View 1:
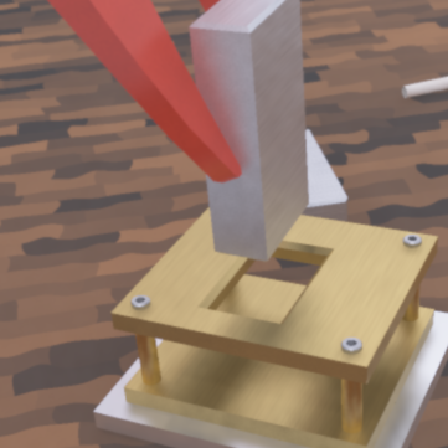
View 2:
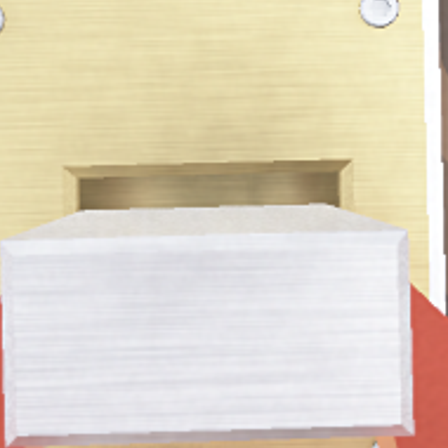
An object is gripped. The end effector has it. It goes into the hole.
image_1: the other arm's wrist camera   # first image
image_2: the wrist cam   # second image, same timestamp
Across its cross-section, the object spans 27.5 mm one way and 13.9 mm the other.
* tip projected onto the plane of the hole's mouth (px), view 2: [209, 258]
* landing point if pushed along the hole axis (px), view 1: [266, 276]
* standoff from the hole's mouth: 14 mm
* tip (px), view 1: [263, 229]
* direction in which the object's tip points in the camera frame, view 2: [-0.02, 0.00, 1.00]
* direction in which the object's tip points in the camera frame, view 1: [0.08, 0.80, 0.59]
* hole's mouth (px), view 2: [209, 253]
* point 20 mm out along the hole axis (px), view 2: [203, 267]
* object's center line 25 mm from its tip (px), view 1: [256, 139]
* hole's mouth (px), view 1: [268, 276]
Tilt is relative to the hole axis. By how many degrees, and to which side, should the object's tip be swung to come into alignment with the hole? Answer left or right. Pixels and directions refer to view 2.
2 degrees, right
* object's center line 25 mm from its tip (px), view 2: [206, 290]
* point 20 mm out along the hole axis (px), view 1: [264, 208]
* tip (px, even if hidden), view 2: [205, 268]
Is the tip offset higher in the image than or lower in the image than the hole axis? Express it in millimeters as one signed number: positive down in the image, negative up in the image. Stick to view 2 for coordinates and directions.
1
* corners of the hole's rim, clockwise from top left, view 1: [258, 239], [327, 250], [279, 319], [205, 304]
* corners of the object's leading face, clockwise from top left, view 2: [91, 218], [316, 212], [319, 317], [94, 323]
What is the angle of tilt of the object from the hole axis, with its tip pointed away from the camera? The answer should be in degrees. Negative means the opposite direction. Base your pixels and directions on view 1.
2
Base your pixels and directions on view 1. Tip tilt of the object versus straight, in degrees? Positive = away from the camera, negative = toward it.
+2°
